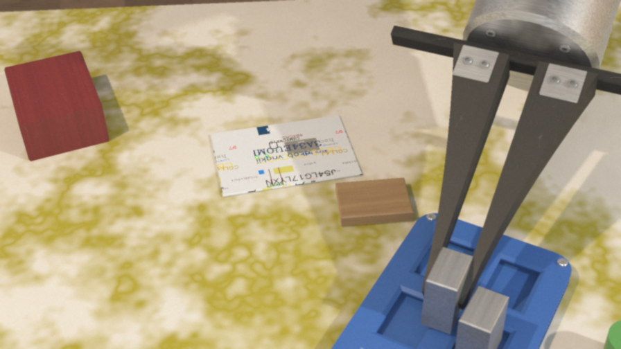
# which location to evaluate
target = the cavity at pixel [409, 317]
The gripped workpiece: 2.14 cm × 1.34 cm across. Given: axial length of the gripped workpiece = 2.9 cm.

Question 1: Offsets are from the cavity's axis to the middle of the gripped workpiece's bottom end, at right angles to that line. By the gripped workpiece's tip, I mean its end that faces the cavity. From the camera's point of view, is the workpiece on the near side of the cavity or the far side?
The far side.

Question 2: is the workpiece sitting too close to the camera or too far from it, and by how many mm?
too far from the camera, 4.1 mm

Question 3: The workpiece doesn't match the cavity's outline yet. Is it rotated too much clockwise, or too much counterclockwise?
It's rotated too much counterclockwise.

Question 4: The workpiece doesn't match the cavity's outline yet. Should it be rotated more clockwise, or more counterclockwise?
It should be rotated more clockwise.

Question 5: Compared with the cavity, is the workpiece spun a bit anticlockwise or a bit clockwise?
anticlockwise

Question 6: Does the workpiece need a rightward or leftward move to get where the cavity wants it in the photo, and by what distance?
Leftward, 14.4 mm
